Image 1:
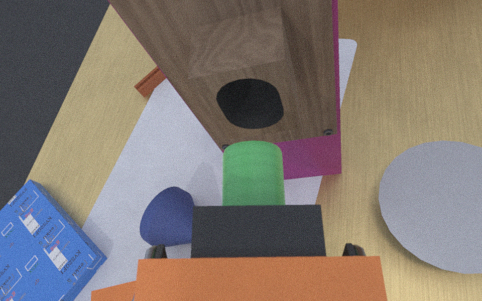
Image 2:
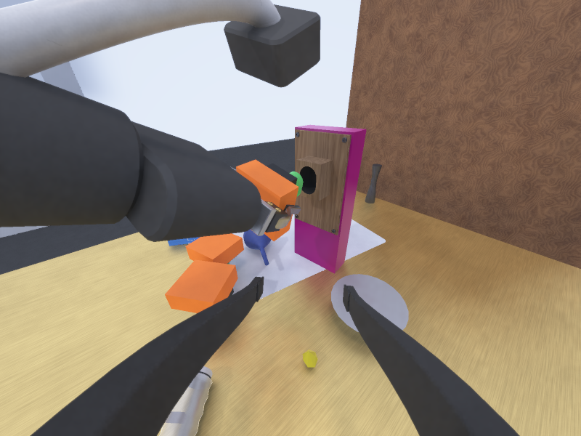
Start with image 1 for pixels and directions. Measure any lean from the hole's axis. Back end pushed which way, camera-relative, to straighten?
Toward the camera.
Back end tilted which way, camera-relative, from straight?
Away from the camera.
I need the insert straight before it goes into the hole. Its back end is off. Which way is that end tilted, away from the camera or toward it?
Away from the camera.
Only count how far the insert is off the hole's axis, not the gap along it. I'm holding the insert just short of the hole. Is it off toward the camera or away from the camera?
It's off toward the camera.
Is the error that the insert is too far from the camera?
No
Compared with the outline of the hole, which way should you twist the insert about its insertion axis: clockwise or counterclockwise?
Twist it counterclockwise.
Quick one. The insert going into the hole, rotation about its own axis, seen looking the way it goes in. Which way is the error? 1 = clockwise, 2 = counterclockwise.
1
